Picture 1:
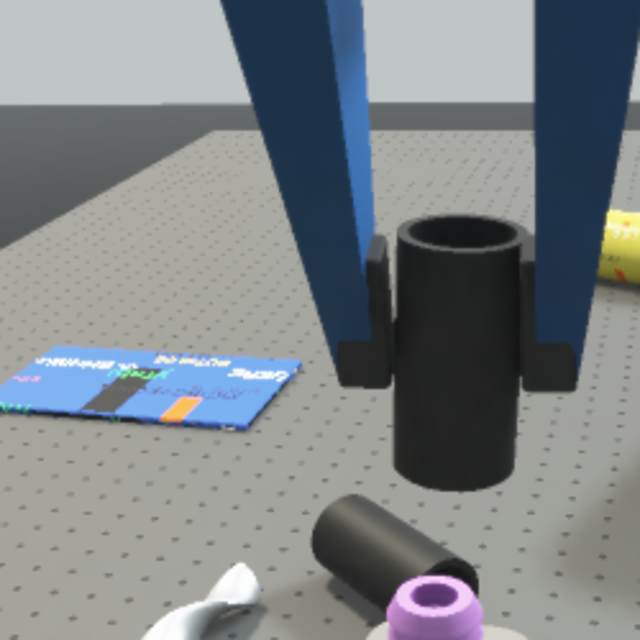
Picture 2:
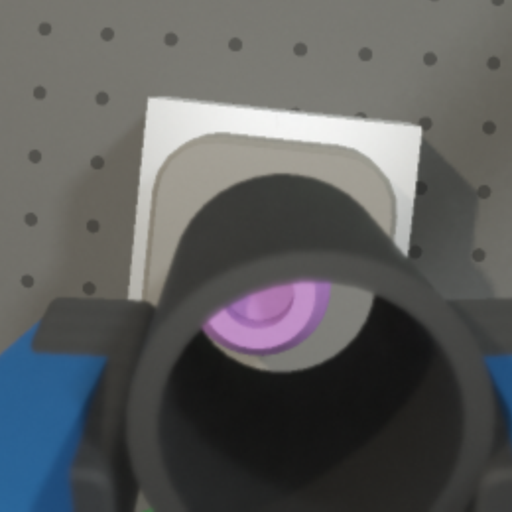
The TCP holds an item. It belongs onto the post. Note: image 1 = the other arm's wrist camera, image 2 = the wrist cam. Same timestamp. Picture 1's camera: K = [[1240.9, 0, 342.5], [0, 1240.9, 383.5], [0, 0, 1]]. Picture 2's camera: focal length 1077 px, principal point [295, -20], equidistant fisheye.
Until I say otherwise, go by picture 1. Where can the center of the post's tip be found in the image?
[434, 595]
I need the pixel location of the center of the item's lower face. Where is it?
[453, 463]
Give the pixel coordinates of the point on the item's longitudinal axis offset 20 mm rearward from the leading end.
[457, 360]
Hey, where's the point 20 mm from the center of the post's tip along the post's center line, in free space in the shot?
[431, 497]
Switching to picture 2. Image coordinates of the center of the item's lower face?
[282, 283]
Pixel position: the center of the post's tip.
[257, 293]
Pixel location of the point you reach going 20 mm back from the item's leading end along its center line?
[292, 334]
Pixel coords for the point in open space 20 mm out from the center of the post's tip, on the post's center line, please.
[250, 331]
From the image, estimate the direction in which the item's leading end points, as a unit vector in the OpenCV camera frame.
[-0.05, 0.07, 1.00]
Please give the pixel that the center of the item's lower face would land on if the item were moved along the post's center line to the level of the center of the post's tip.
[284, 246]
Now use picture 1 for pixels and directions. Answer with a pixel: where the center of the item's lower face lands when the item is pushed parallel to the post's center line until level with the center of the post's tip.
[455, 579]
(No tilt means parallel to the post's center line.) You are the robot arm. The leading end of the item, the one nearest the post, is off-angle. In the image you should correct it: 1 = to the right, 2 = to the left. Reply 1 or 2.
1
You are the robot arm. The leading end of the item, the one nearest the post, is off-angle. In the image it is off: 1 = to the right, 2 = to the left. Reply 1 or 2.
2
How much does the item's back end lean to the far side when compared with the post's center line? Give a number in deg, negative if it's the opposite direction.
-2
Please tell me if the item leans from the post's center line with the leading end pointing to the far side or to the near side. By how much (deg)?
2° to the far side
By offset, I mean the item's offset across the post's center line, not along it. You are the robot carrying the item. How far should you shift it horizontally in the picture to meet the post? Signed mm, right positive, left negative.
-3.9 mm
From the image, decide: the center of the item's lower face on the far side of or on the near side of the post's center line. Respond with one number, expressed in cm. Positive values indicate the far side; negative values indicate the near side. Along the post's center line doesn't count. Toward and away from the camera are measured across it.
0.54
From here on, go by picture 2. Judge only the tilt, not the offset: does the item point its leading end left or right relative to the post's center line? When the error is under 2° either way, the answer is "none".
Left
